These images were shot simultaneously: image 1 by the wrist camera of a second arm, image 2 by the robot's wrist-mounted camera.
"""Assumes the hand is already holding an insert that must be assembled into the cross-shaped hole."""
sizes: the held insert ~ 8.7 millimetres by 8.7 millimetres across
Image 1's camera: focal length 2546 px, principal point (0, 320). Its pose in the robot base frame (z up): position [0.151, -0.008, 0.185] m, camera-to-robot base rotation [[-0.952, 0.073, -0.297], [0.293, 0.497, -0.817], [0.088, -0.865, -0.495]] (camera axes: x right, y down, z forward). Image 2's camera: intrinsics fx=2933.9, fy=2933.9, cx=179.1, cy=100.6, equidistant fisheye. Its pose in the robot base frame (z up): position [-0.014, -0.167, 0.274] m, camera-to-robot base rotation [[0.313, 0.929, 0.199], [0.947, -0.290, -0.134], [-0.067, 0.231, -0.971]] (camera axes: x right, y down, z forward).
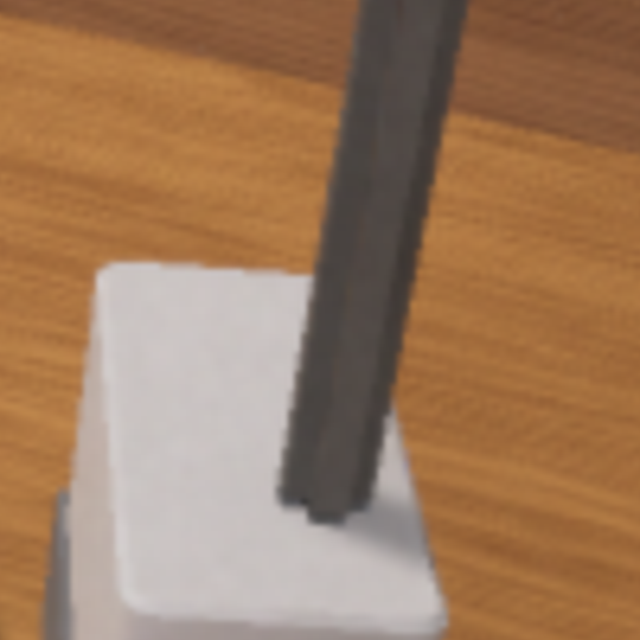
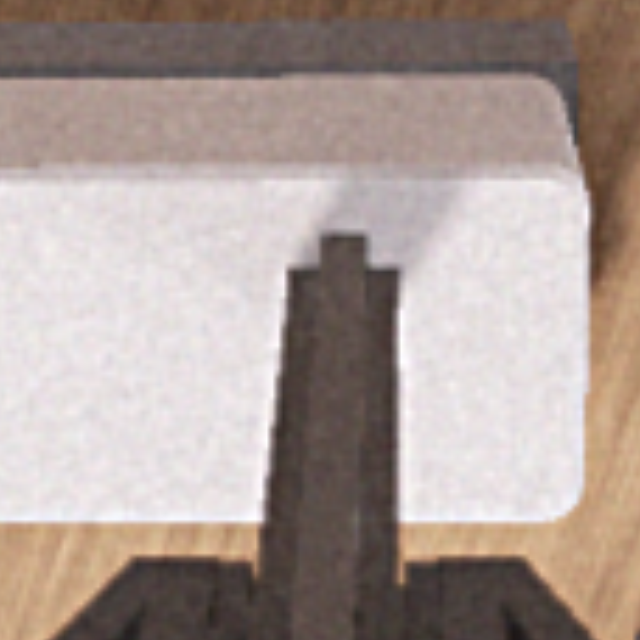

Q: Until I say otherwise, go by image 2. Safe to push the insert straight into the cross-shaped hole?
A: Yes. It's lined up and straight, so slide it straight in.
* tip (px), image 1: (324, 490)
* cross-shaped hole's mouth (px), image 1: (323, 499)
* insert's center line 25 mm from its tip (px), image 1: (366, 262)
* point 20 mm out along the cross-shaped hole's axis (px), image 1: (356, 320)
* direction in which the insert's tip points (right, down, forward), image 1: [-0.09, 0.86, 0.49]
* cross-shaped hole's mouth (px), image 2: (344, 288)
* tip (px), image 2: (343, 291)
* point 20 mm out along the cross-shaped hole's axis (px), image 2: (340, 368)
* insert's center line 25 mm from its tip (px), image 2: (338, 395)
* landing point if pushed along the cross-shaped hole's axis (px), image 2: (343, 288)
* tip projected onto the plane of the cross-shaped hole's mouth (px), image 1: (323, 499)
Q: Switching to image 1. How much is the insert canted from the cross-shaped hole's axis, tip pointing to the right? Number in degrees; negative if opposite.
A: 0
